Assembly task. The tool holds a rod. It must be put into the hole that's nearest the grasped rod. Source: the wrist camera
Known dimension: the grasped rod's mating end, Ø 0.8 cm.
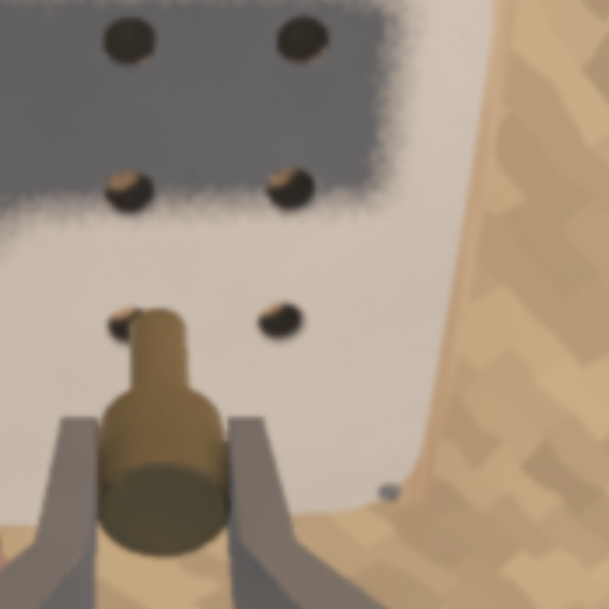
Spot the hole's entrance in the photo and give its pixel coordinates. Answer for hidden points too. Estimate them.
(130, 195)
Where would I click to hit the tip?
(157, 331)
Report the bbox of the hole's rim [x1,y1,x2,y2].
[104, 173, 155, 217]
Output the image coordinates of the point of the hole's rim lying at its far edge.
(132, 217)
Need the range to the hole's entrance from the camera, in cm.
22.0 cm
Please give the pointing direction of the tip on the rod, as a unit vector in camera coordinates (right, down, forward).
[0.00, -0.62, 0.78]
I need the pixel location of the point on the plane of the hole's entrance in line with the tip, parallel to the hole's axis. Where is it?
(135, 151)
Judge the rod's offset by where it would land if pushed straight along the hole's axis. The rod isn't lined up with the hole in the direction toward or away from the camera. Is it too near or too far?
Too near
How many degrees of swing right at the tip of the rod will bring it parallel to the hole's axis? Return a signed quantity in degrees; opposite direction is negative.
-3
